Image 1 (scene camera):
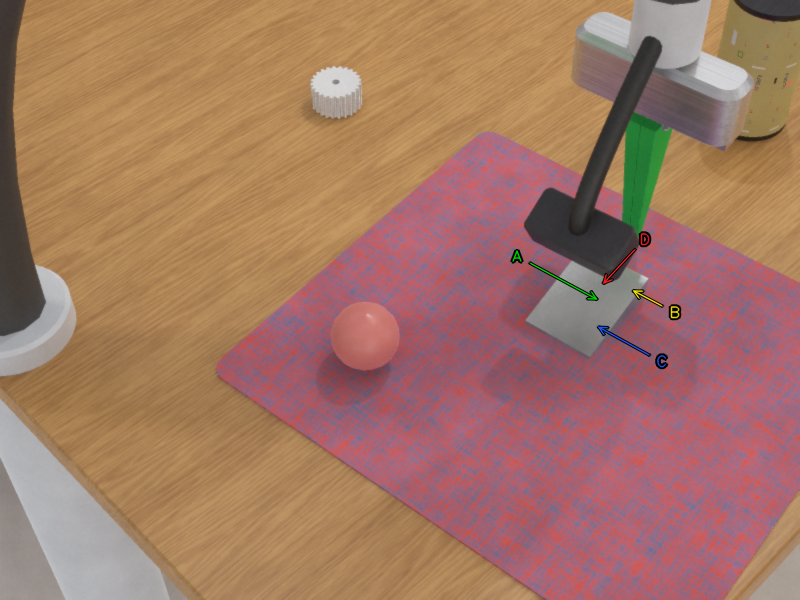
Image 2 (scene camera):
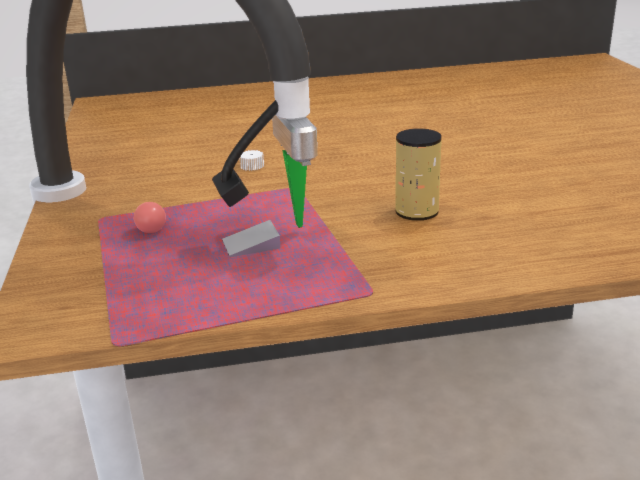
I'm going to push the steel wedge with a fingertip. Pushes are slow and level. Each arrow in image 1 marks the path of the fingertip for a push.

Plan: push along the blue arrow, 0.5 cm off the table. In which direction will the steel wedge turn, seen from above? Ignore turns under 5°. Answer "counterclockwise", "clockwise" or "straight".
clockwise
